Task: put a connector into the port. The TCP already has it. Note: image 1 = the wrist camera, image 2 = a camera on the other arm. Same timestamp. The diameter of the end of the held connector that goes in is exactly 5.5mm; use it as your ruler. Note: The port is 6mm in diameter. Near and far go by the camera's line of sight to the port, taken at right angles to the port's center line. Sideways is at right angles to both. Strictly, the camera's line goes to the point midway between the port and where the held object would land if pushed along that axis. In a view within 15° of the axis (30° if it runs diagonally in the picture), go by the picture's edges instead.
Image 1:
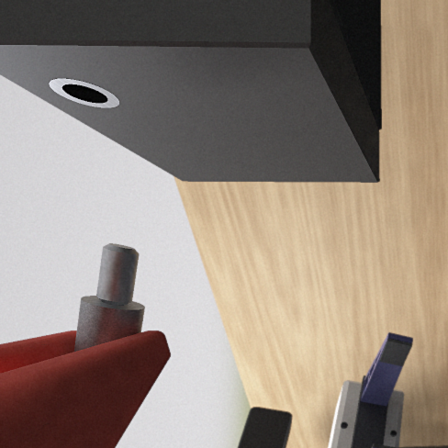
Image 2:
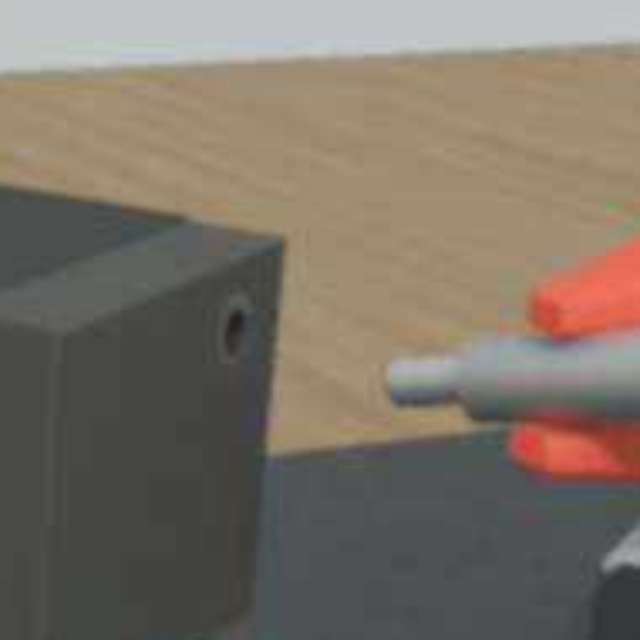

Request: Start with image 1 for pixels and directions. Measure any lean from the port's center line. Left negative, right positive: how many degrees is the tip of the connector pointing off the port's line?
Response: 7°

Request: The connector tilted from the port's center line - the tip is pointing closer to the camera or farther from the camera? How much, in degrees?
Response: closer, 17°

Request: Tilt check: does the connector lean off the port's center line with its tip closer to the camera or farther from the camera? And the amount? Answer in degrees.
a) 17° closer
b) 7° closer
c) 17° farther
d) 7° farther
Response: a

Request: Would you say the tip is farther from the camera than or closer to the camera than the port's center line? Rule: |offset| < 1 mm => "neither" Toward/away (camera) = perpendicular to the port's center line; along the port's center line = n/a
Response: farther

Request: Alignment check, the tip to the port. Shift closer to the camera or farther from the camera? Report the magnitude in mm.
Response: closer, 6.5 mm

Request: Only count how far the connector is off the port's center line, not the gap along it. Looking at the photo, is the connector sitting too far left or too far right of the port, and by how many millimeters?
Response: Too far right, 4.7 mm

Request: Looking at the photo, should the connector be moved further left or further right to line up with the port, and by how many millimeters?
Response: Further left, 4.7 mm
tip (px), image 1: (121, 246)
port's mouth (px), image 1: (85, 93)
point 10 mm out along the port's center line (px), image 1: (86, 153)
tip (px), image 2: (393, 383)
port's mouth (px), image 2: (234, 331)
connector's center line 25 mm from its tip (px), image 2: (600, 376)
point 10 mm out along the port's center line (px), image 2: (309, 346)
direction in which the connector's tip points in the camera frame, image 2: [-0.66, 0.00, 0.75]
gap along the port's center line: 24.0 mm
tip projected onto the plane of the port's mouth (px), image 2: (203, 344)
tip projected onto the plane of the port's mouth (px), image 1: (119, 117)
